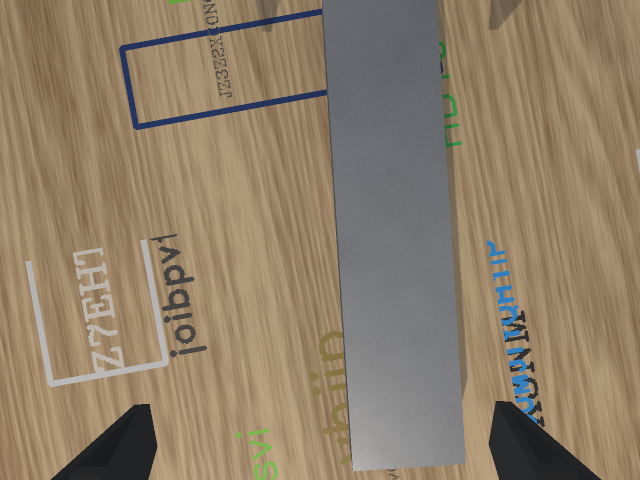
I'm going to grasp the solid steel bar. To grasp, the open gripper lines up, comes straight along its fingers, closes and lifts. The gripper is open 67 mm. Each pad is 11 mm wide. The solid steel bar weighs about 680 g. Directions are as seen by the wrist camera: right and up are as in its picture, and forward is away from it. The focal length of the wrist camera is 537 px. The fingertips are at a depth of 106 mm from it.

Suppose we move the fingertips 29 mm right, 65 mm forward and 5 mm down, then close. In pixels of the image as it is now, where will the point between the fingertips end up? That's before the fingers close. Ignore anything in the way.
(412, 371)

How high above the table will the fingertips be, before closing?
13 mm

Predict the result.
It swings in the fingers, since they grip too far from its center of mass.
